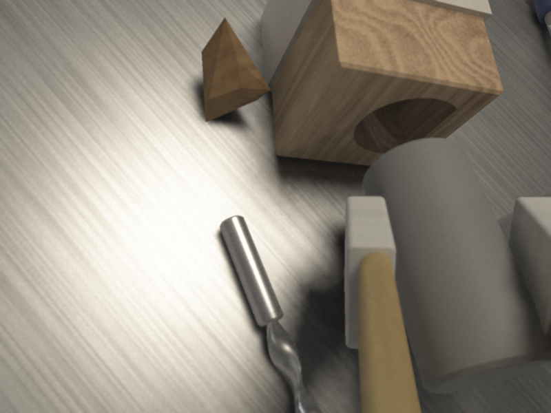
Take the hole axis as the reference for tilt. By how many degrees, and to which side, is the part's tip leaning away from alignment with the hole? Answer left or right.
8 degrees, left
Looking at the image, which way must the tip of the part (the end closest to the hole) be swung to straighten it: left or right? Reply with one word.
right
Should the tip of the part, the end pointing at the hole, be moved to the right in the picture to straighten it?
Yes
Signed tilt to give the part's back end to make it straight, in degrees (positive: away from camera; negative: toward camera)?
+6°
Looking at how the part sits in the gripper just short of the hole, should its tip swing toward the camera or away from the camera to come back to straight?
Its tip should swing 6° toward the camera.
